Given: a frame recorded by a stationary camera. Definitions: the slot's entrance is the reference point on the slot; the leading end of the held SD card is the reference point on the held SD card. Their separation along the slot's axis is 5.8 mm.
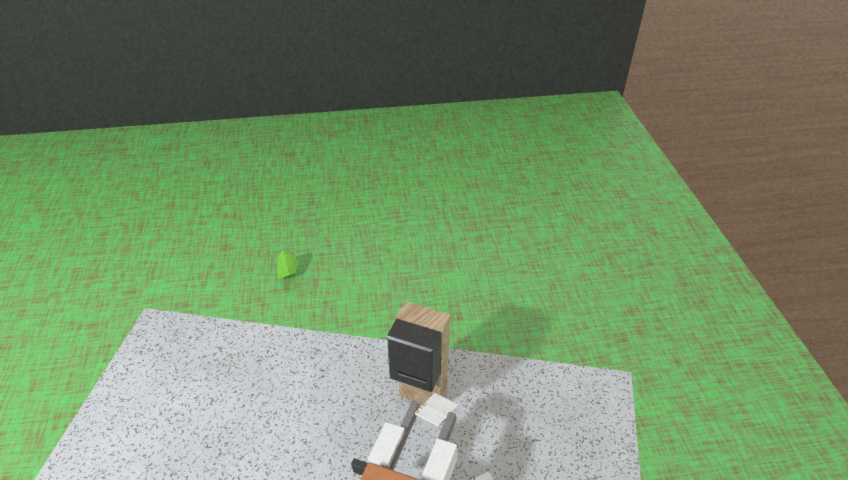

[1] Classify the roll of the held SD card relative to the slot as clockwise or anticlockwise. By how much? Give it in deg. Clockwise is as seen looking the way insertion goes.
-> anticlockwise, 3°
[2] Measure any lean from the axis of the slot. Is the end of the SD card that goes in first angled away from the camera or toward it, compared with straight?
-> away
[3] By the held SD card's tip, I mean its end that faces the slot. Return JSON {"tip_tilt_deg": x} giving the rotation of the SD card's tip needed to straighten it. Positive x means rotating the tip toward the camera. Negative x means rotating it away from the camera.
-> {"tip_tilt_deg": 13}
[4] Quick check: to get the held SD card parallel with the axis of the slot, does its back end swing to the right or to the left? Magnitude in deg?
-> right, 16°
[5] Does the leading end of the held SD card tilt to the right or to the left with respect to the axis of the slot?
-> right
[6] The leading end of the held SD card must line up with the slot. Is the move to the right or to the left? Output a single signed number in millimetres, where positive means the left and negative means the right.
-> +35.4
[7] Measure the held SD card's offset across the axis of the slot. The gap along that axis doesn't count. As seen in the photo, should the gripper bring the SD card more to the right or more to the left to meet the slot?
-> It should bring it more to the left.
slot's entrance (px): (412, 377)
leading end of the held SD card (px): (446, 399)
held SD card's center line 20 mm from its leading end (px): (434, 412)
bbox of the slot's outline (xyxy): [398, 371, 425, 382]
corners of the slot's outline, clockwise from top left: (398, 371), (425, 380), (425, 382), (398, 373)
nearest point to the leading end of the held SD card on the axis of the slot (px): (409, 382)
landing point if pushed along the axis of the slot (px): (448, 394)
